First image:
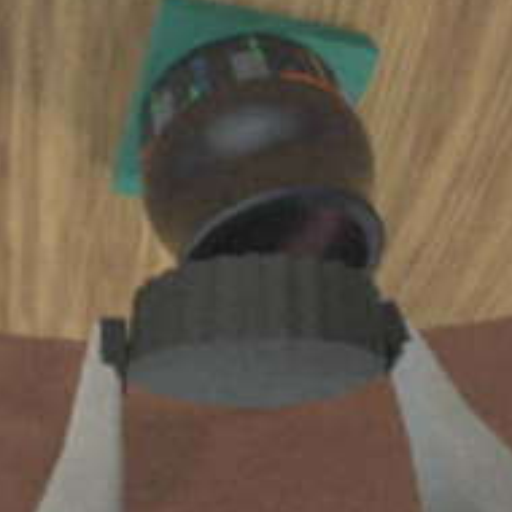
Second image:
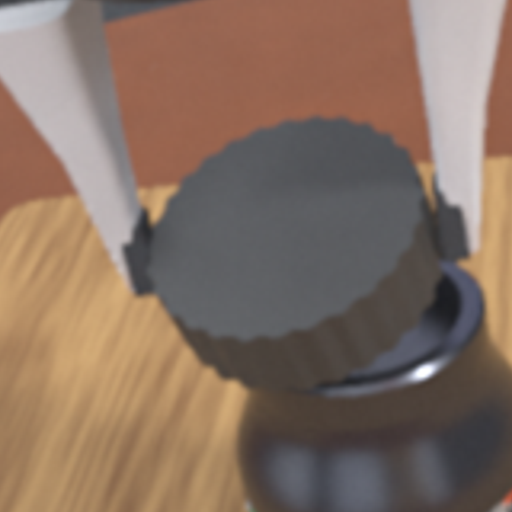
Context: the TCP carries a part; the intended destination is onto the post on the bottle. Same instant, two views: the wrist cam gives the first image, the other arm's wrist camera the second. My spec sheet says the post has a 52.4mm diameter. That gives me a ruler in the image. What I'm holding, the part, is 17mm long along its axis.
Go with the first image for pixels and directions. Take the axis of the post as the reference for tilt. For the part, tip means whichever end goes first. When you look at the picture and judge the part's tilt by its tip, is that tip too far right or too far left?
The tip is too far right.

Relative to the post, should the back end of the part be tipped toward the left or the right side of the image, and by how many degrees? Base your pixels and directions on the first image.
Toward the right side, 12 degrees

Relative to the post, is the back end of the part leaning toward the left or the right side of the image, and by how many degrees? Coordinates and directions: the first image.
Toward the left side, 12 degrees

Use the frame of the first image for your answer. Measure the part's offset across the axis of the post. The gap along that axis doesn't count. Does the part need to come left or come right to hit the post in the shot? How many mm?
Right, 9 mm

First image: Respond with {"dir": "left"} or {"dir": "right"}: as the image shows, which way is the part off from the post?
{"dir": "left"}

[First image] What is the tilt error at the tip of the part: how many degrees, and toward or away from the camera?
14° toward the camera

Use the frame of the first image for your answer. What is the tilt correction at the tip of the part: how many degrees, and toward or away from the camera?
14° away from the camera

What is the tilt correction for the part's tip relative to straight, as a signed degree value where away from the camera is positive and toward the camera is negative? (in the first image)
+14°
